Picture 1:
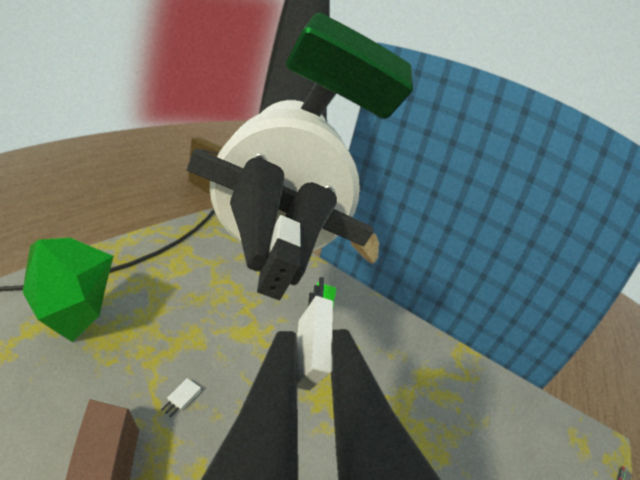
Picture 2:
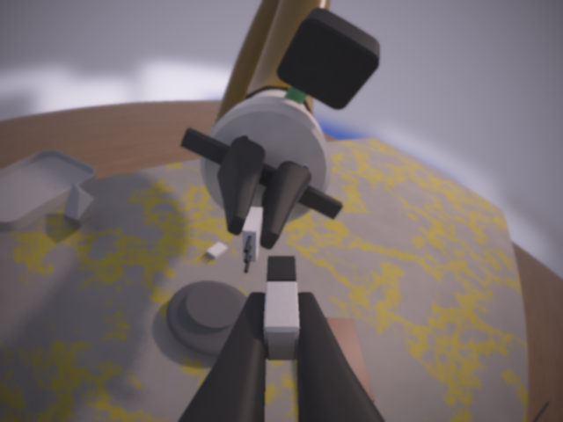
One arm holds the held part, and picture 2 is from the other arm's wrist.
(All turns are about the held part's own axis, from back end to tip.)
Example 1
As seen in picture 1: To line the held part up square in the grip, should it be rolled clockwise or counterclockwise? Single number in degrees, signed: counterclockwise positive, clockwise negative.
25
